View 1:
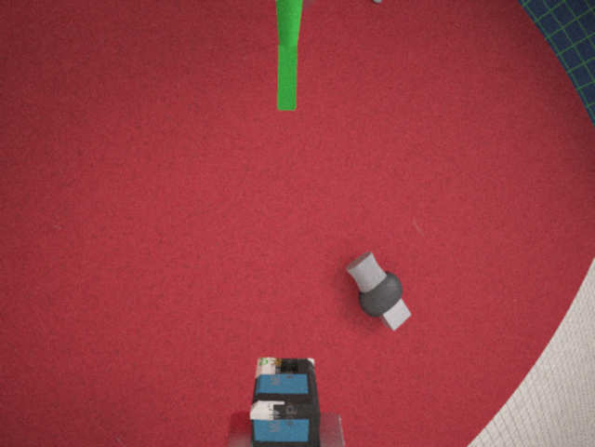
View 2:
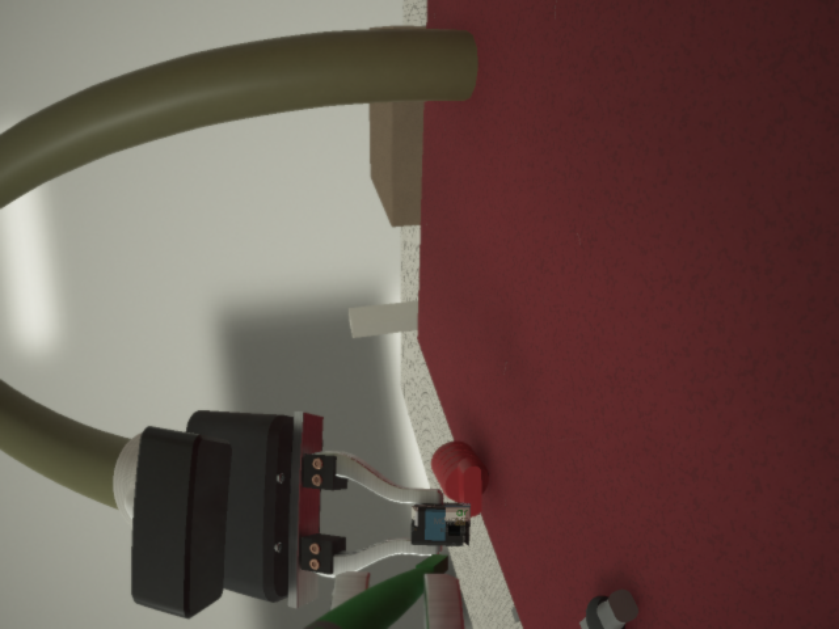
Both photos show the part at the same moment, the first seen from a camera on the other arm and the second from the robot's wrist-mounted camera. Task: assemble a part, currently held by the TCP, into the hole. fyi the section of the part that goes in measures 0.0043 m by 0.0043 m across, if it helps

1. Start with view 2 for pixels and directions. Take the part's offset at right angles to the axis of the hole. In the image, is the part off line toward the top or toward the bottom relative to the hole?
Toward the top
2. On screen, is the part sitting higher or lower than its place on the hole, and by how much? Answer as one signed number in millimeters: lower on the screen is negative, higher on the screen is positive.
+1.8 mm
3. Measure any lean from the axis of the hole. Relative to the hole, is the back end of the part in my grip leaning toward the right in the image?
No
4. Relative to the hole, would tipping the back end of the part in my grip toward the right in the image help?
Yes
